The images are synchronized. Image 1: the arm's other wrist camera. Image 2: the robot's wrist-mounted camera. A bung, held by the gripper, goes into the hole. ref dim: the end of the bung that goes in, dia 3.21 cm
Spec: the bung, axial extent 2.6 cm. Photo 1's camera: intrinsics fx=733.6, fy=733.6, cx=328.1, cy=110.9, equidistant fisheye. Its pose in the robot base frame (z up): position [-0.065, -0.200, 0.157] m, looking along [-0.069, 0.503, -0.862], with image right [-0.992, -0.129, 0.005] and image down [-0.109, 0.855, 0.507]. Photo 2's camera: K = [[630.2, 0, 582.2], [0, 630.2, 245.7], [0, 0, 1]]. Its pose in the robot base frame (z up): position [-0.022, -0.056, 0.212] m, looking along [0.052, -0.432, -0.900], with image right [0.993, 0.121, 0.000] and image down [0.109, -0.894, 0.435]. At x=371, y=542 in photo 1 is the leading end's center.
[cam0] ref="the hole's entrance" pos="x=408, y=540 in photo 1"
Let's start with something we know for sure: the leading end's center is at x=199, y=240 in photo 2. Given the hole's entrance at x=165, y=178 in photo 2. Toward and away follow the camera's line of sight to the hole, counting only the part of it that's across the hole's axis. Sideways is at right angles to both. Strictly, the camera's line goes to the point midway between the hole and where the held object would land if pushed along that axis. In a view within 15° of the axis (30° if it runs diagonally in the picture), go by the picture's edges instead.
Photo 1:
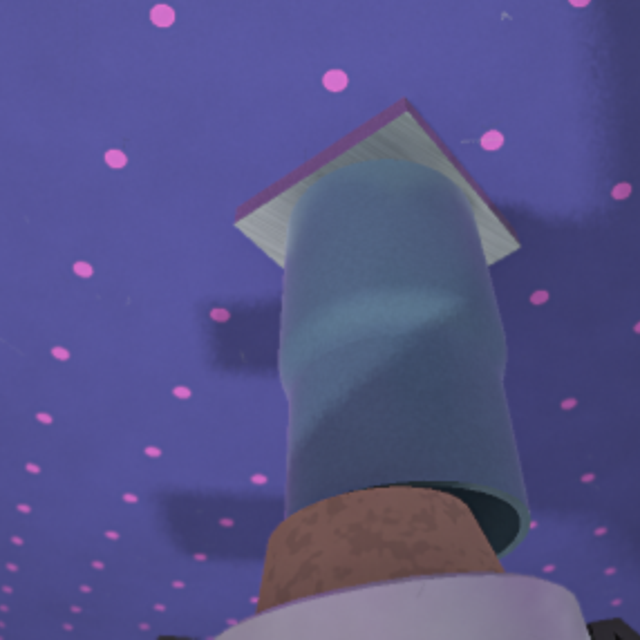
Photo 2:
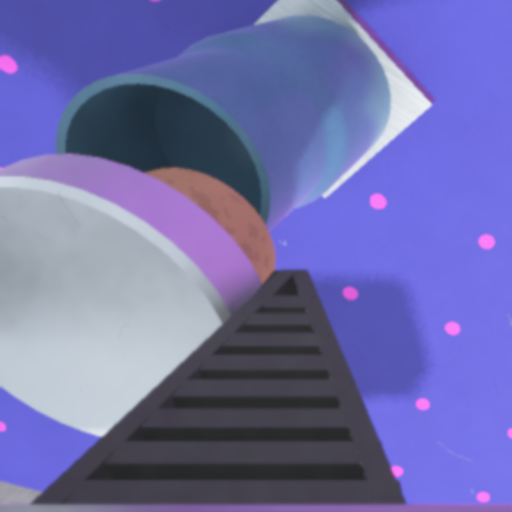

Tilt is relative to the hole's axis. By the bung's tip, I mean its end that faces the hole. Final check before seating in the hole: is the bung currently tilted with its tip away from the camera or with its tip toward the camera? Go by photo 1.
It is tilted with its tip 3° away from the camera.
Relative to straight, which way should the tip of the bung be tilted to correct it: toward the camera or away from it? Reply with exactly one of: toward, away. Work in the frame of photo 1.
toward
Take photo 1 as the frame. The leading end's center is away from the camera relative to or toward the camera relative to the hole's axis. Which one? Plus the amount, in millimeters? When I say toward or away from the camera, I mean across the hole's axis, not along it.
10.2 mm toward
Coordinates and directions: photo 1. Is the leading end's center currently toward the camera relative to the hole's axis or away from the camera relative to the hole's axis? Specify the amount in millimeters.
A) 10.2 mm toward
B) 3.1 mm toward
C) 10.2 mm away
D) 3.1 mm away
A
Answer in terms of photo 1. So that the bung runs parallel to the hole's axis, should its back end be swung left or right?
Left
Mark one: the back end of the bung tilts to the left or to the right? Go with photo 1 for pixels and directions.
right
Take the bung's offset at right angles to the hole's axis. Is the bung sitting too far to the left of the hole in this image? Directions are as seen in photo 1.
Yes
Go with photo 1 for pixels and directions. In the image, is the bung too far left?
Yes
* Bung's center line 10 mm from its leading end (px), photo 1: x=383, y=607
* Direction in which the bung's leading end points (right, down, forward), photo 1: [-0.10, -0.46, 0.88]
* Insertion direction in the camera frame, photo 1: [0.00, -0.51, 0.86]
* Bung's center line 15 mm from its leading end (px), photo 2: x=138, y=287
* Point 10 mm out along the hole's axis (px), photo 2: x=127, y=200
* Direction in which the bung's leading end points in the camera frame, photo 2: [0.10, -0.48, 0.87]
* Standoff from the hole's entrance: 4.7 mm
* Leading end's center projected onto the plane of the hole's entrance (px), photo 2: x=213, y=229
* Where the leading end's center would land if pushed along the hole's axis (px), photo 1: x=370, y=512
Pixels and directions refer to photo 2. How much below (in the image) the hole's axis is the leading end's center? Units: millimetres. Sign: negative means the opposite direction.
11.4
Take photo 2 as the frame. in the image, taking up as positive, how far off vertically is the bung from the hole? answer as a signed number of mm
-11.4 mm
